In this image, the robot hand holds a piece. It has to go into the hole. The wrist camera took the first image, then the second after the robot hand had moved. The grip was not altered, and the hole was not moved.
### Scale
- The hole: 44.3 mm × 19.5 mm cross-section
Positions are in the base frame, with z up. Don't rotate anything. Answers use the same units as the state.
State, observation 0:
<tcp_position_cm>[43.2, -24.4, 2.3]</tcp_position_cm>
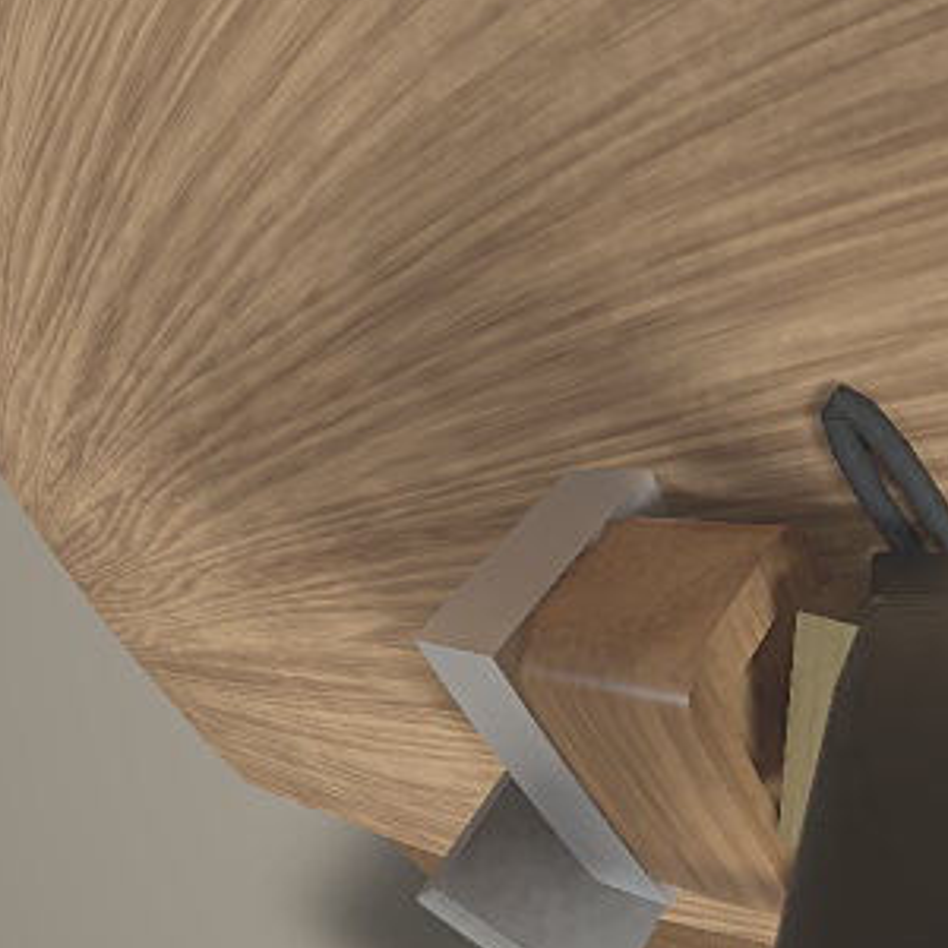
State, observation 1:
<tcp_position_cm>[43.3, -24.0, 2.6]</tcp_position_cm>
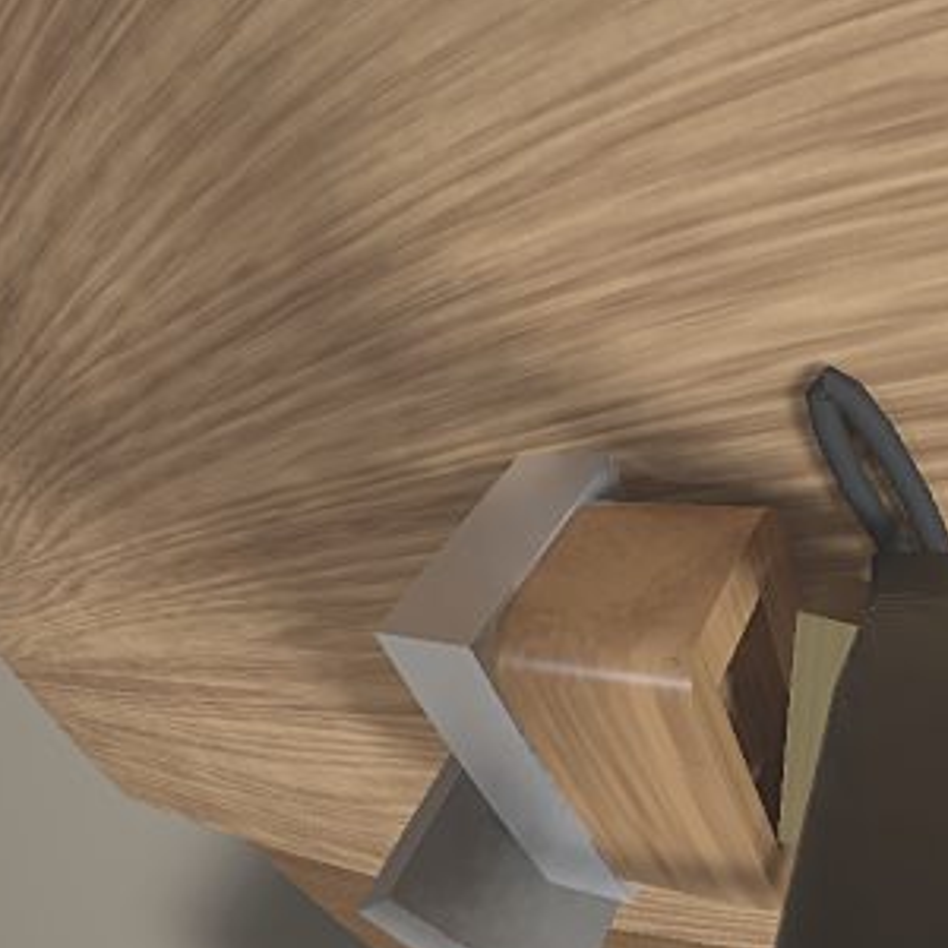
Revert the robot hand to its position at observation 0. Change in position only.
[-0.1, -0.4, -0.3]
